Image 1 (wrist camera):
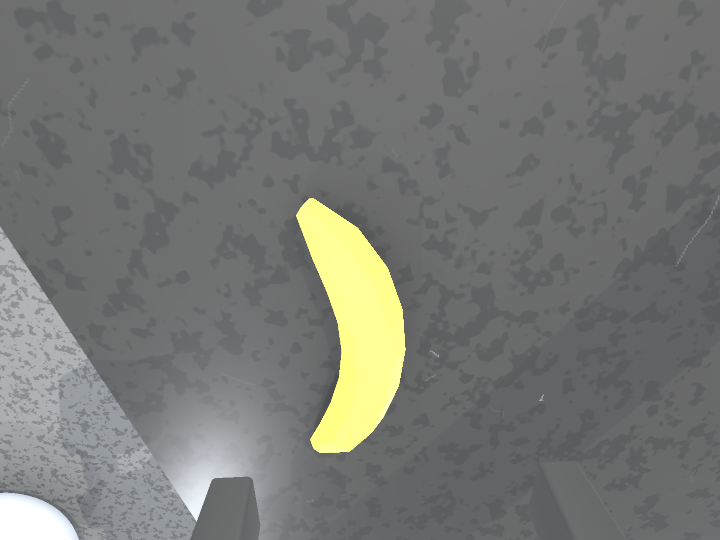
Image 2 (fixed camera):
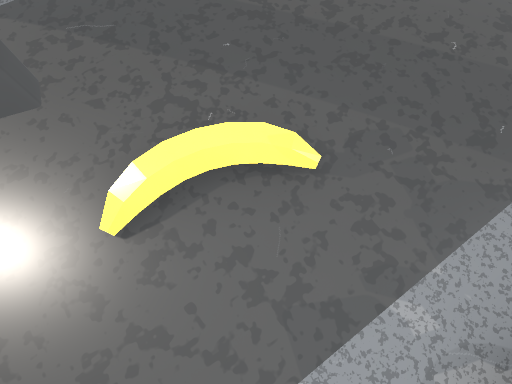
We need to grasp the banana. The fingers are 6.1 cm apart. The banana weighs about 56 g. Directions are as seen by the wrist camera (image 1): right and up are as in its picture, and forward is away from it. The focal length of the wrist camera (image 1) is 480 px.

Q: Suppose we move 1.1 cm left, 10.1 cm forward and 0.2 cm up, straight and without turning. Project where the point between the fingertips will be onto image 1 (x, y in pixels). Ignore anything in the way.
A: (353, 381)

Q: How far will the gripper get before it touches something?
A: All the way

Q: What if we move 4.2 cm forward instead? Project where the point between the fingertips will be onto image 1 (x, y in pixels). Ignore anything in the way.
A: (385, 431)

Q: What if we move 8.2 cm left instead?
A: (21, 497)

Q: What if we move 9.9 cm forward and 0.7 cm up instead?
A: (378, 369)

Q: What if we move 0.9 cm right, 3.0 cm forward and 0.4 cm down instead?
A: (418, 462)
